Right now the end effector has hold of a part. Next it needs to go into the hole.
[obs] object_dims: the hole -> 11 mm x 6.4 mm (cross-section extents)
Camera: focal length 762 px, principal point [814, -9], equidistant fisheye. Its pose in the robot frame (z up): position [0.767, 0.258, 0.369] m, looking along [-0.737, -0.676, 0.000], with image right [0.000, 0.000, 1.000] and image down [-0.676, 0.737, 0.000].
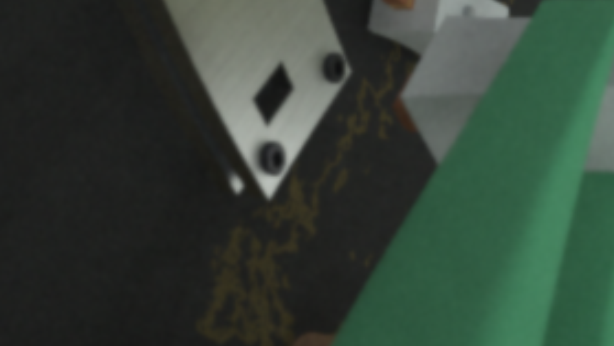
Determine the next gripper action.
Tilt the part's tail end 5° toward the bottom of the picture and 3° away from the viewer, pivoting on its tip. Twist it 2° clockwise, as seen from its tail end. Move the part 2 mm toward the viewer. Then push it straight in.
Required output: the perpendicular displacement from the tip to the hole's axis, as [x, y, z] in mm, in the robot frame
[1.6, 1.6, 0.0]
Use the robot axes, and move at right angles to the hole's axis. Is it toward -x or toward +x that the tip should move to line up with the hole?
+x
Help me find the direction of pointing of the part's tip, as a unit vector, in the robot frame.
[-0.09, 0.04, -1.00]
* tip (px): [405, 100]
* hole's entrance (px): [274, 93]
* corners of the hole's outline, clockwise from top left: [281, 62], [293, 88], [267, 125], [253, 99]
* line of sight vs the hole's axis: 50°
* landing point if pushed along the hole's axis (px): [281, 91]
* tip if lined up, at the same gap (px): [399, 102]
